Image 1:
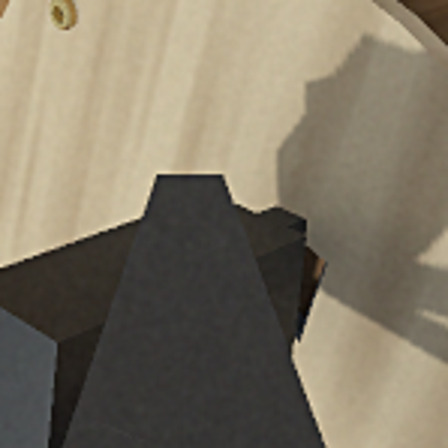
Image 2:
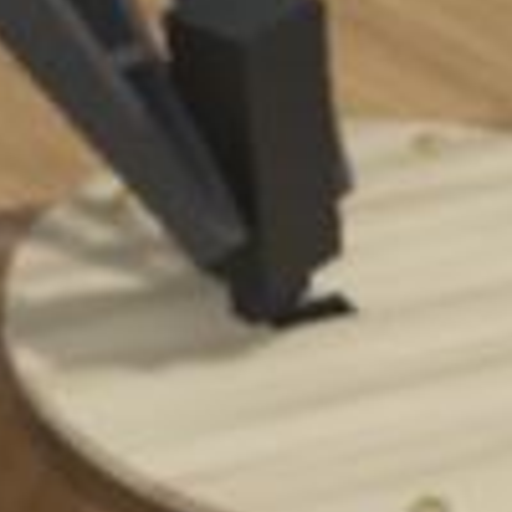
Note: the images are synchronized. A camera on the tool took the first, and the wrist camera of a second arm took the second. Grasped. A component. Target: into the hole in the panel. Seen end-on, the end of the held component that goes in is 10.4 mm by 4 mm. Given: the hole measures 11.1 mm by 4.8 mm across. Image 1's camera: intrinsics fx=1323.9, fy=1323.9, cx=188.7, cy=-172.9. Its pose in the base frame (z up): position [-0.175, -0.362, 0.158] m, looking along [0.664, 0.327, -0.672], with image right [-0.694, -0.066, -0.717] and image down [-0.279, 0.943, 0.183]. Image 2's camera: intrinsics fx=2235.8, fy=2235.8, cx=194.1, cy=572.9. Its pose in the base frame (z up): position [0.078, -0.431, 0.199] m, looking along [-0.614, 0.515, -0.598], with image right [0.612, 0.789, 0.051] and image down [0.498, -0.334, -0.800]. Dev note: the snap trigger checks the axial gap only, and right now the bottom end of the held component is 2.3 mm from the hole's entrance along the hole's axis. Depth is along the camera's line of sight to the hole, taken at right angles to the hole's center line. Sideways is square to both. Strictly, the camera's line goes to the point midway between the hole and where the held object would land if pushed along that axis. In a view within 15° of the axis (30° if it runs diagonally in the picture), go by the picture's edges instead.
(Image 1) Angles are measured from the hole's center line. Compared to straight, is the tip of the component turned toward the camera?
No
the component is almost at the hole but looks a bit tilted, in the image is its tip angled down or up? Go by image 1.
its tip is angled down.
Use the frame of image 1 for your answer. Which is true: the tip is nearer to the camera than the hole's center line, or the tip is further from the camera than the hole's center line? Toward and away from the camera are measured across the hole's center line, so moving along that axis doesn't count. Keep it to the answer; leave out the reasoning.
nearer
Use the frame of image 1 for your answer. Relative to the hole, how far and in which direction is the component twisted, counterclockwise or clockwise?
It's twisted 18° counterclockwise.
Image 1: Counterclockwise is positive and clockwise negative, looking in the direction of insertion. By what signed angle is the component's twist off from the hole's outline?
+18°
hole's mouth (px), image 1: [293, 285]
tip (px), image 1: [288, 256]
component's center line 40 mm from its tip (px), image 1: [2, 382]
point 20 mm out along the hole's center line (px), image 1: [162, 368]
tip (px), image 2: [272, 304]
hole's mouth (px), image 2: [308, 311]
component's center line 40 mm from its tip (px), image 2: [242, 4]
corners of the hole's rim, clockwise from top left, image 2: [259, 310], [337, 293], [356, 311], [277, 328]
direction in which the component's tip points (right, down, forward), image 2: [0.11, 0.75, 0.65]
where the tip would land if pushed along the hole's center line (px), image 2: [271, 321]
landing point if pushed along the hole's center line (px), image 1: [302, 247]
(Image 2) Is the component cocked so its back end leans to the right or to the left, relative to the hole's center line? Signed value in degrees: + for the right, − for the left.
-9
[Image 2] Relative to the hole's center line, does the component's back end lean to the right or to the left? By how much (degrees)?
left, 9°
